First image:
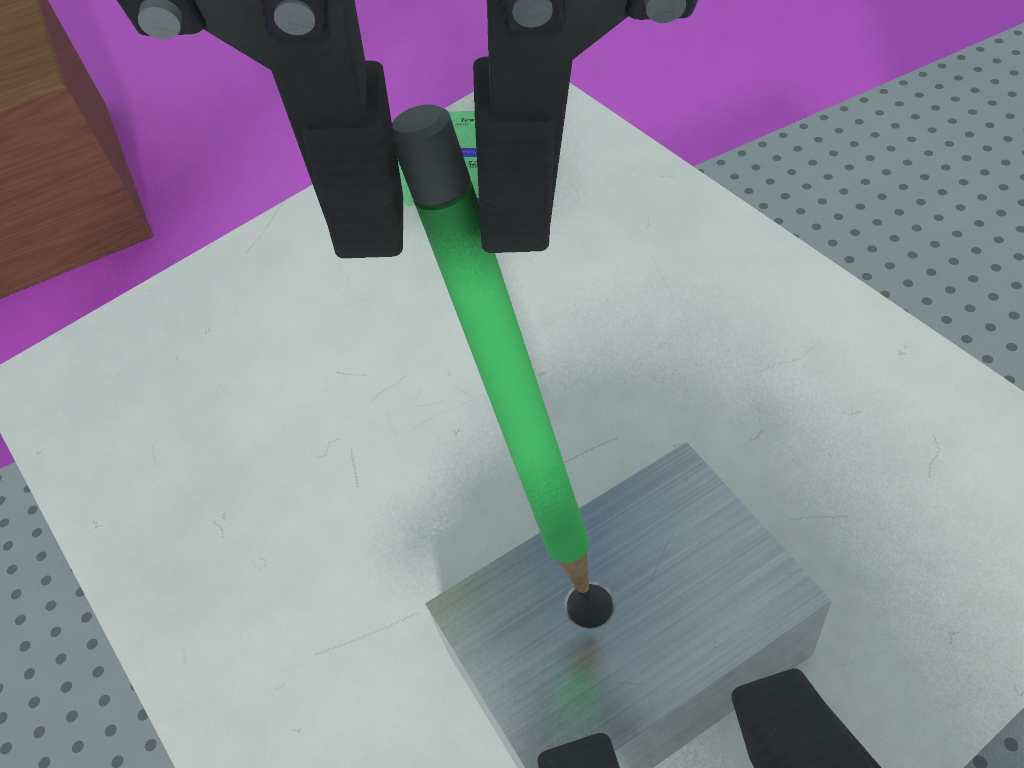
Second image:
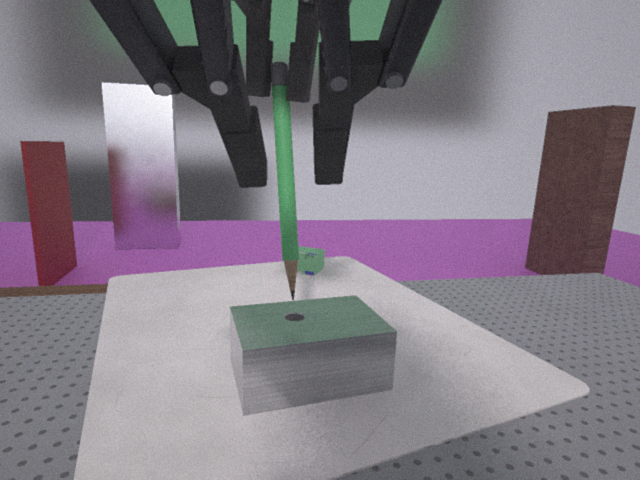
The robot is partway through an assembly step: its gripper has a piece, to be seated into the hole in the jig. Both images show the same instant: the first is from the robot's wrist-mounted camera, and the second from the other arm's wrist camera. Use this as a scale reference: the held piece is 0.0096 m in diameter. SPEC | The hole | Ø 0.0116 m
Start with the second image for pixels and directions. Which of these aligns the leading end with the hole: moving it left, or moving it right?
Right
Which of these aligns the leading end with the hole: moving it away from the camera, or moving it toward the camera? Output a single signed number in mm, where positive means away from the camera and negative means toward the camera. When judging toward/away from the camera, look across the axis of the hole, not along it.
3.9
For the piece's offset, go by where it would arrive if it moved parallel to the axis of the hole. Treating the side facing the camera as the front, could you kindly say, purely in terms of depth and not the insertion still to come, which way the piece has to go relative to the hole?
Toward the back
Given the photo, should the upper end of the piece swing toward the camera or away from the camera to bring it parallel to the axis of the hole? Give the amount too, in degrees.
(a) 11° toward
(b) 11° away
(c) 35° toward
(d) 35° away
a
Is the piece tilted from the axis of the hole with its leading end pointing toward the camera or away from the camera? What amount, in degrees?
Toward, 11°
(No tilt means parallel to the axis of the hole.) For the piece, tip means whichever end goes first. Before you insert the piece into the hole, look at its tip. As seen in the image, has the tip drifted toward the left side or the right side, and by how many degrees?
The right side, 4 degrees
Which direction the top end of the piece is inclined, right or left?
It is inclined to the left.
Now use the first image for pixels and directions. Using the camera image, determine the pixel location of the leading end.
(587, 600)
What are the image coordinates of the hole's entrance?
(589, 604)
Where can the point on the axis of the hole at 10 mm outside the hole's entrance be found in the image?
(587, 587)
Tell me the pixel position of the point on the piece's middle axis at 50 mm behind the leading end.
(540, 466)
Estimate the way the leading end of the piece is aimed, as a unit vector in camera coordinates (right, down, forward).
[0.25, 0.69, 0.68]
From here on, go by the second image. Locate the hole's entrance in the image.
(294, 316)
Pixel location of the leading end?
(293, 300)
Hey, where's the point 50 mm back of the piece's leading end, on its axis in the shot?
(287, 211)
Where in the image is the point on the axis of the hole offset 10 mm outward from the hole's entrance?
(295, 300)
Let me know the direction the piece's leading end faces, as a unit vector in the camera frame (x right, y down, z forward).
[0.06, 1.00, 0.04]
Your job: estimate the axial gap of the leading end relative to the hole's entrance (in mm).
11.6 mm
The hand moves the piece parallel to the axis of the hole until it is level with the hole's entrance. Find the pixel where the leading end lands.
(292, 319)
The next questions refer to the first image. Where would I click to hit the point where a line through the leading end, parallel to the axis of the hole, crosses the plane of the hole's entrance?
(590, 620)
